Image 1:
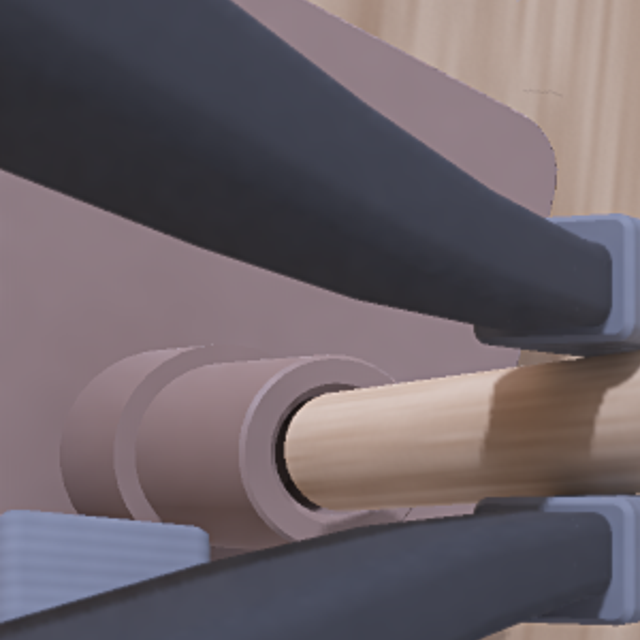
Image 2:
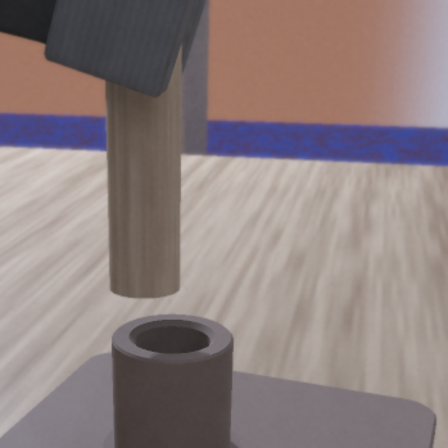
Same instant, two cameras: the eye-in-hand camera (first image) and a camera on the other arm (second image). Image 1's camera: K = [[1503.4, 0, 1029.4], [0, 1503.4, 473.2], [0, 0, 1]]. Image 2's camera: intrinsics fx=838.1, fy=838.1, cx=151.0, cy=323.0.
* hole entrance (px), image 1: [340, 454]
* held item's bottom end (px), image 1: [343, 451]
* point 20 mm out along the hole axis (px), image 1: [462, 452]
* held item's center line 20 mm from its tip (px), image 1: [472, 439]
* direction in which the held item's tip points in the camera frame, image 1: [-0.82, 0.05, 0.57]
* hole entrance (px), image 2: [172, 335]
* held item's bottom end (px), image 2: [144, 287]
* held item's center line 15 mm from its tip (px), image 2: [144, 193]
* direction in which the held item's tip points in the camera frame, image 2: [0.00, 0.94, 0.34]
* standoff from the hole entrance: 0.0080 m
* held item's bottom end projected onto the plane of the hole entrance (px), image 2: [145, 334]
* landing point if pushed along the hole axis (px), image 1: [296, 452]
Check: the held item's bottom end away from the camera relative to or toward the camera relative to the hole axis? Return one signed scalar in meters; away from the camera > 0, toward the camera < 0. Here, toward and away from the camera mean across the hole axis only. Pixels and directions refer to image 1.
-0.0044
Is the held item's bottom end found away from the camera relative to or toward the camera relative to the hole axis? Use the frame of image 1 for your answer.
toward
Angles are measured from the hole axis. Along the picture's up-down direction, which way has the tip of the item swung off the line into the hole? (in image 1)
Downward
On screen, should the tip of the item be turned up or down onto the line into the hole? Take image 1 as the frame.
up
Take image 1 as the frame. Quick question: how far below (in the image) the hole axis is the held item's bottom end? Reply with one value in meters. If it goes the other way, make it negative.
-0.0002
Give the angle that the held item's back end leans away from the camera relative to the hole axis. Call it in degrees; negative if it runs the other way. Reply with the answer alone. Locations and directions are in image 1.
0
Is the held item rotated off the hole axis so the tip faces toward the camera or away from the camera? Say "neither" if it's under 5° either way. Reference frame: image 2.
neither
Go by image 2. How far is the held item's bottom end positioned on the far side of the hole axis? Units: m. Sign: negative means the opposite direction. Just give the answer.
0.0007
